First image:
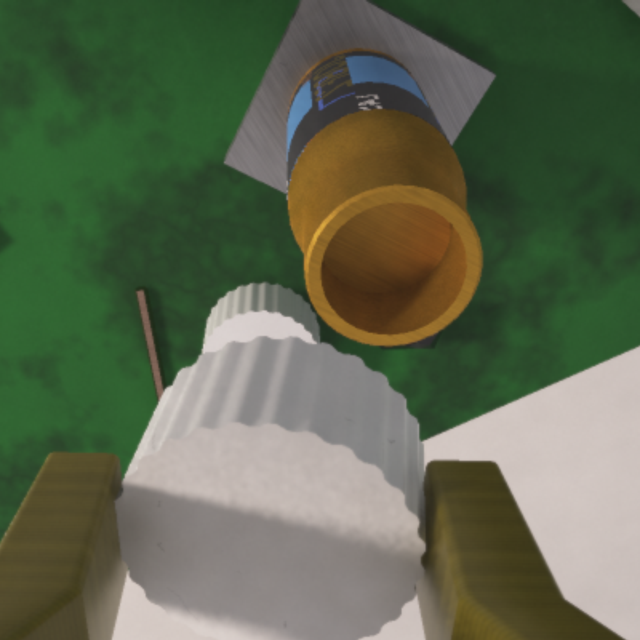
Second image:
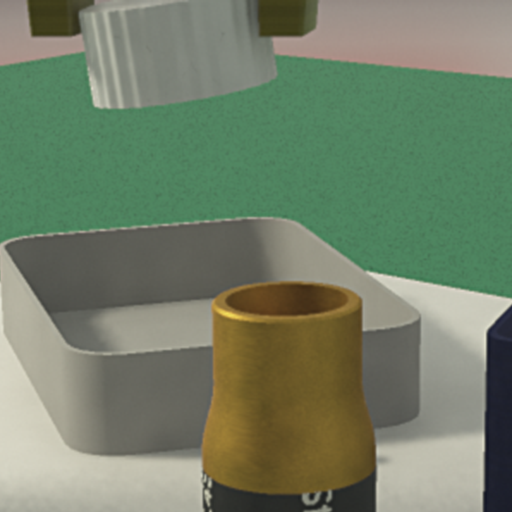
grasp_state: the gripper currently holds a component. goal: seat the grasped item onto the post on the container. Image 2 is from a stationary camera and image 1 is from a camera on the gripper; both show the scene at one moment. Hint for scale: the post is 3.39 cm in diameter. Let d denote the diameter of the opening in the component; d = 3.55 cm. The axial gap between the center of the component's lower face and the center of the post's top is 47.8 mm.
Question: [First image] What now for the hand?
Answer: Tilt the component's tail end 7° to the right, pivoting on its leading end. Move the component 21 mm to the right and 3 mm nearer to the camera. Then slide it straight on.
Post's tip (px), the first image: (393, 272)
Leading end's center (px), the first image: (285, 454)
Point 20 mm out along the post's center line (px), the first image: (406, 323)
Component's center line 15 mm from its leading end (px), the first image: (271, 524)
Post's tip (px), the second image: (286, 299)
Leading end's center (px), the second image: (185, 89)
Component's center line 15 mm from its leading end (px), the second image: (174, 19)
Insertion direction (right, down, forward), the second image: [0.03, 0.95, 0.32]
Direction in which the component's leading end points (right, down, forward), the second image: [0.16, 0.95, 0.28]
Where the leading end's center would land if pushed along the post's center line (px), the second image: (191, 304)
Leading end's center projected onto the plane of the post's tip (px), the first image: (285, 301)
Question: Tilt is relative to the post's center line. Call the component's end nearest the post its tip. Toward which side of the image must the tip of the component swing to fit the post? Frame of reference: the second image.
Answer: Left
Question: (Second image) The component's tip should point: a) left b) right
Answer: a
